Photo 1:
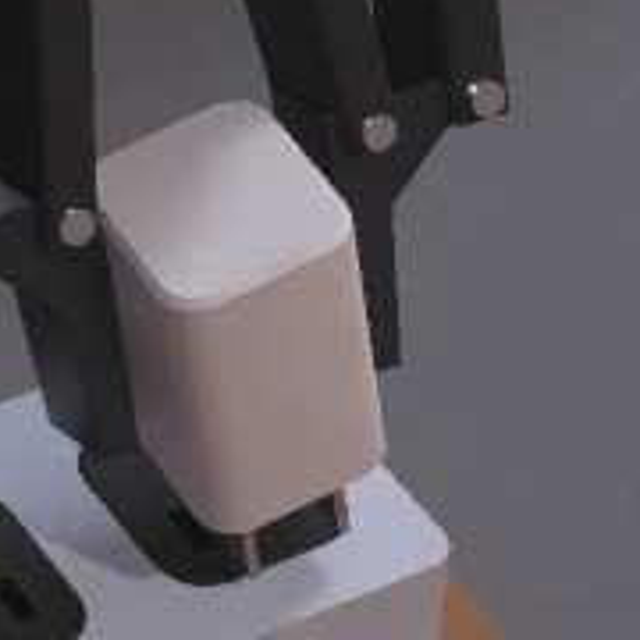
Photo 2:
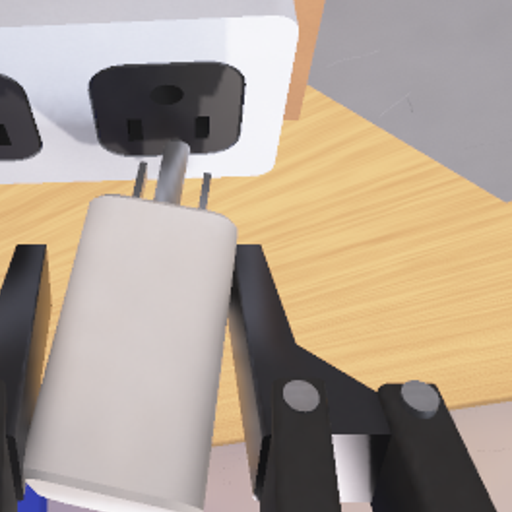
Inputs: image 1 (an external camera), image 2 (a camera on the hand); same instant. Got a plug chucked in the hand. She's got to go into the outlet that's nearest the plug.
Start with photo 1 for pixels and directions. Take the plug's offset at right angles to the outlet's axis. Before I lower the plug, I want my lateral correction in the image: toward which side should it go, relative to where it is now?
The left.
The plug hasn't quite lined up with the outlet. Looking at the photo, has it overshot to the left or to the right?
It has overshot to the right.
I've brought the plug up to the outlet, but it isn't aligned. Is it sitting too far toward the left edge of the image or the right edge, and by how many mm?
The right edge, 7 mm
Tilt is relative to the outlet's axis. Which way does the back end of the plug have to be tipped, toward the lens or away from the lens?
Away from the lens
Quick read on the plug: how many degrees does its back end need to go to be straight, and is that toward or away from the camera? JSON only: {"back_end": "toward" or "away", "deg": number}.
{"back_end": "away", "deg": 7}
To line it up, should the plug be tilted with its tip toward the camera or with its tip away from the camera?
Tilt it 7° with its tip toward the camera.
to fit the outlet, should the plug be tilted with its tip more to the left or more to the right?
left
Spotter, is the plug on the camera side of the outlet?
Yes
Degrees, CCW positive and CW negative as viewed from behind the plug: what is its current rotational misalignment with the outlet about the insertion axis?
-4°
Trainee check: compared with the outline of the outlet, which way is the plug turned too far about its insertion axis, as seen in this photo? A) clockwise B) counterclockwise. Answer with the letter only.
A
